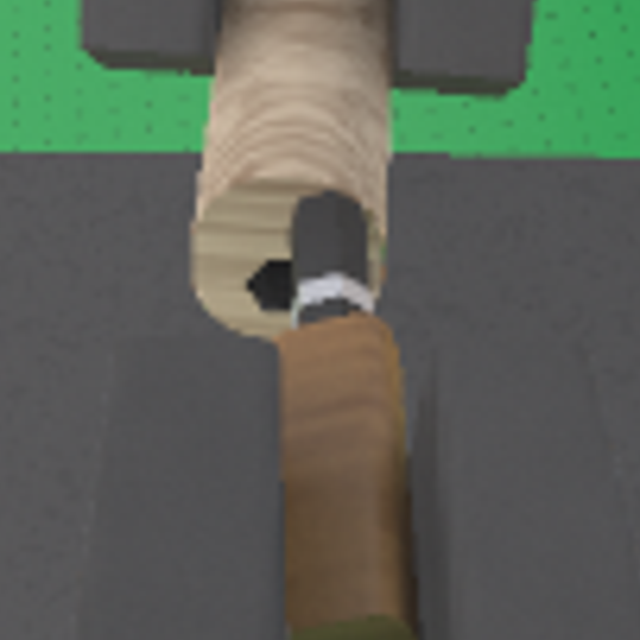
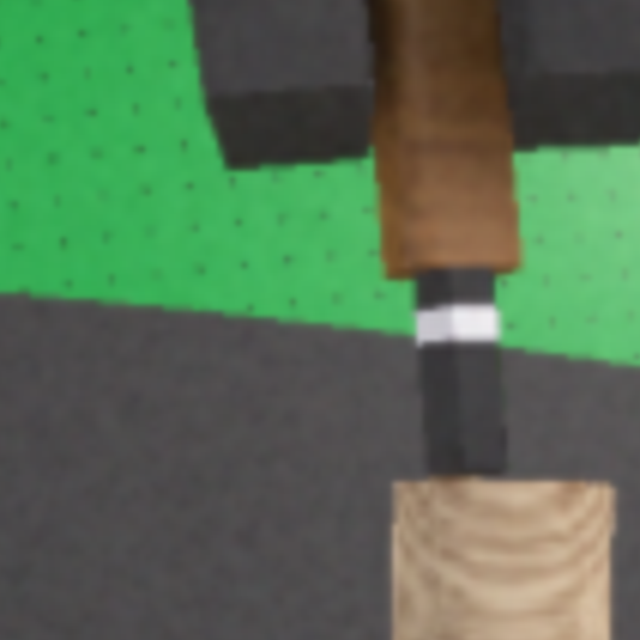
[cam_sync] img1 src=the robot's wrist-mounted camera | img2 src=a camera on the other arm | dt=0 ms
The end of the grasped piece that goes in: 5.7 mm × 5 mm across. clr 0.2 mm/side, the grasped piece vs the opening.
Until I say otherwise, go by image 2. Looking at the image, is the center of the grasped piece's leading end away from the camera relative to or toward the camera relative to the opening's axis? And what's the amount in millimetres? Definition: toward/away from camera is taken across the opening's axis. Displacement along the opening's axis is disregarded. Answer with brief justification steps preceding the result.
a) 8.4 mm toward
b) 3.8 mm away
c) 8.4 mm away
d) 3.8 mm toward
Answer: Image 2: leading end at (468, 475), opening at (497, 484)
Image 1: leading end at (326, 215), opening at (287, 287)
Let g be the gap along the axis, d the offset away from image 2's camera, and s the offset to the right in image 2
s ≈ -1.8 mm
In image 2 it looks 0.6 mm out along the axis: 1.0 g - 0.02 d = 0.6
In image 1 it looks -5.4 mm out along the axis: 0.72 g + 0.69 d - 0.05 s = -5.4
Solving: g = 0.4 mm, d = -8.4 mm
Answer: a
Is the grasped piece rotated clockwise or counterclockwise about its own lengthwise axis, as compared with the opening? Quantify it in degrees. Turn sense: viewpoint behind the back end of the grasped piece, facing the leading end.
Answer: Unclear from this view: somewhere between 16 degrees counterclockwise and 44 degrees counterclockwise. I'd look again from closer, or from another side.
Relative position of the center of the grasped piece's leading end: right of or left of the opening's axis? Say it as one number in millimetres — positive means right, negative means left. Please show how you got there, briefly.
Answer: Leading end at (468, 475), opening at (497, 484)
Gap along the axis ≈ 0.4 mm
Pushed straight in, it lands at (468, 481)
Its miss has a component of 28.3 px left
Scale that way ≈ 15.33 px/mm
Offset = 28.3 / 15.33 = 1.8 mm
Answer: -1.8
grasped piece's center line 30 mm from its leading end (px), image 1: (344, 566)
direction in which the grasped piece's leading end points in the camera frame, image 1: [0.01, -0.79, 0.61]
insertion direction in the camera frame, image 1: [0.09, -0.77, 0.63]
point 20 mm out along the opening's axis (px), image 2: (499, 191)
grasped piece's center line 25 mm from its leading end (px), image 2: (437, 87)
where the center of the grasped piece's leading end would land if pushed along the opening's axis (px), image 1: (327, 212)
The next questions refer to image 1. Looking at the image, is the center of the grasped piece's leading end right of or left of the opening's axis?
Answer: right
